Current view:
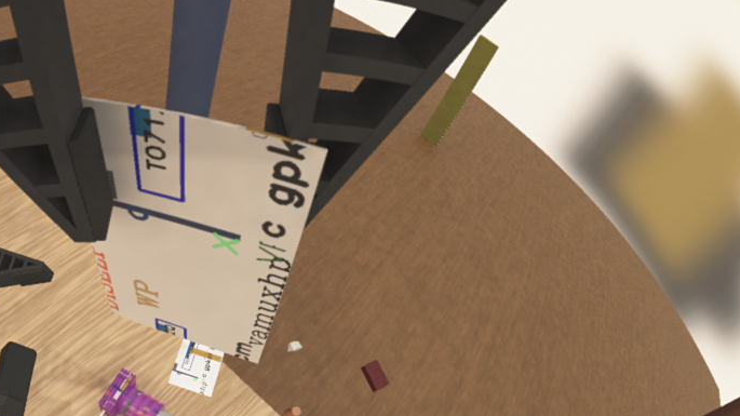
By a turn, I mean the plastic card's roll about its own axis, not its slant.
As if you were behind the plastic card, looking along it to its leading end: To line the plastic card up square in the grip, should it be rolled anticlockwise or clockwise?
anticlockwise

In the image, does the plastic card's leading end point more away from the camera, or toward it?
away
